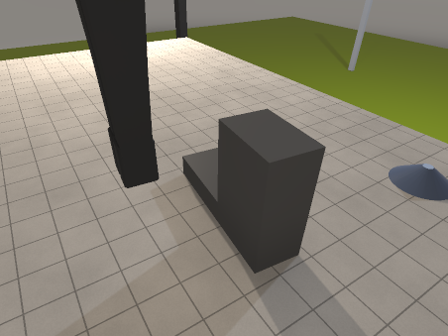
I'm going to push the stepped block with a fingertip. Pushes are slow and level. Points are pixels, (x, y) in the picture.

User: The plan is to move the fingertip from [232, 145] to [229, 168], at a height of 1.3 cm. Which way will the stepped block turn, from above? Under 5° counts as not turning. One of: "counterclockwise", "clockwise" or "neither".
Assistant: counterclockwise
